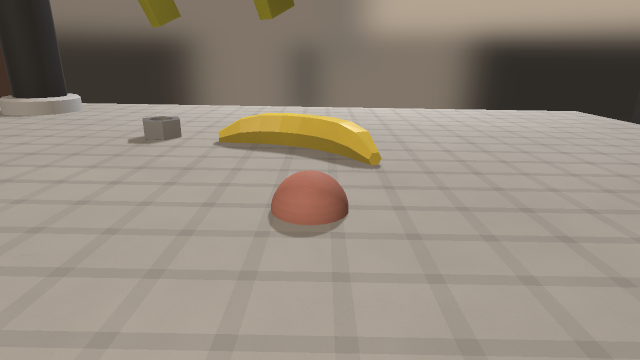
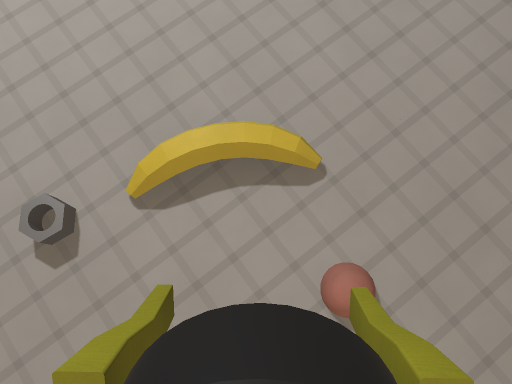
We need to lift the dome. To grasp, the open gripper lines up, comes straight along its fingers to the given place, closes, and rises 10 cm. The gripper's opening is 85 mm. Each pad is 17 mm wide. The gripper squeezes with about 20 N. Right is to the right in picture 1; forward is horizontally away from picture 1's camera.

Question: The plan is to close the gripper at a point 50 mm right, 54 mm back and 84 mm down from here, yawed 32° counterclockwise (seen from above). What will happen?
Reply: It slips out as the fingers close.
